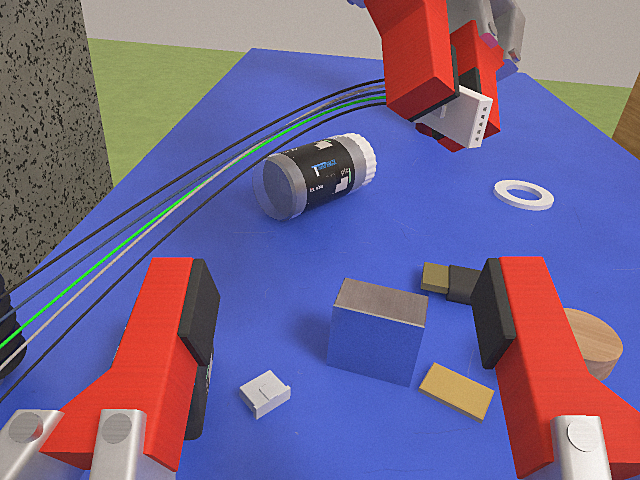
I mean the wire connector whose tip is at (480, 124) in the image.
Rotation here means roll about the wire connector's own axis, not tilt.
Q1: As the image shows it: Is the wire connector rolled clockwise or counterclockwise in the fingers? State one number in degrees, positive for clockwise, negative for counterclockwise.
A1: -31
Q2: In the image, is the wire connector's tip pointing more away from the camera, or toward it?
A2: Toward
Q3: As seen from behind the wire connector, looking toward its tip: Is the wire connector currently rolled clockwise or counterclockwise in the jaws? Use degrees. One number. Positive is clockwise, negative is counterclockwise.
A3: 31
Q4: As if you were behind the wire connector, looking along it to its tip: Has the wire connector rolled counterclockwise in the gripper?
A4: No
